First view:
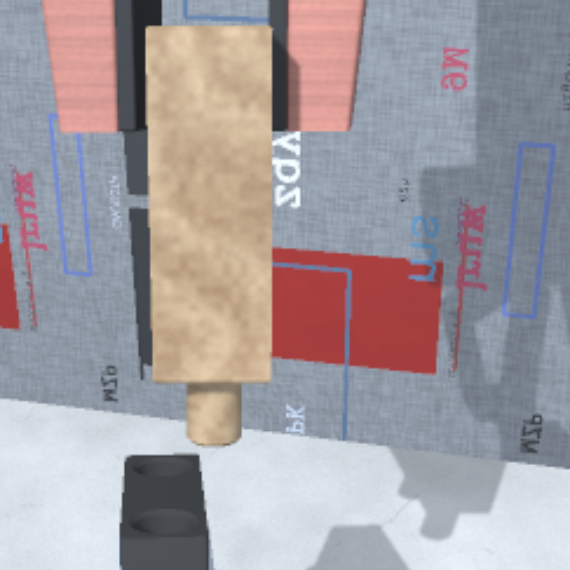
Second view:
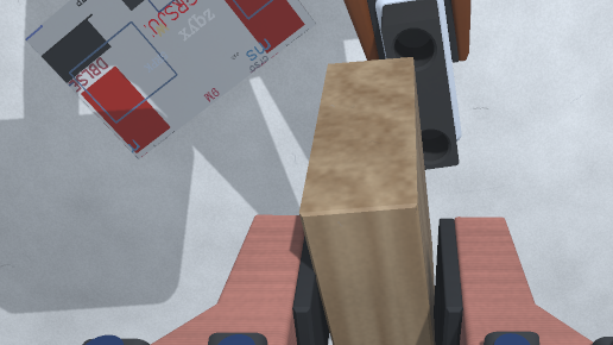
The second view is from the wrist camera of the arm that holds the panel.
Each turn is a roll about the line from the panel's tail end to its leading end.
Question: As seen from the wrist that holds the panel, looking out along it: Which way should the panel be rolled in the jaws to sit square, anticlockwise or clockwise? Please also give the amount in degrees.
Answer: Clockwise, 7°
